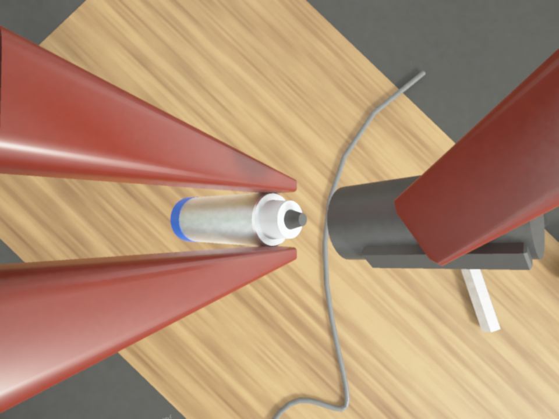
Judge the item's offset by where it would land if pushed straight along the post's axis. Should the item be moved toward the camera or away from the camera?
away from the camera
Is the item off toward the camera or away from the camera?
toward the camera
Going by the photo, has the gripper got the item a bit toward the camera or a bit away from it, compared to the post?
A bit toward the camera, 13.5 mm.
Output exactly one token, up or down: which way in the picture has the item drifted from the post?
down
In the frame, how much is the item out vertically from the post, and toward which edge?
1.0 mm, toward the bottom edge
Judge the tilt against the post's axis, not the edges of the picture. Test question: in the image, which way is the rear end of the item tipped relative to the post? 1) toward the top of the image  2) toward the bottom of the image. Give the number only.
1
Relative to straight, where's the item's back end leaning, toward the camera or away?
It's leaning away from the camera.
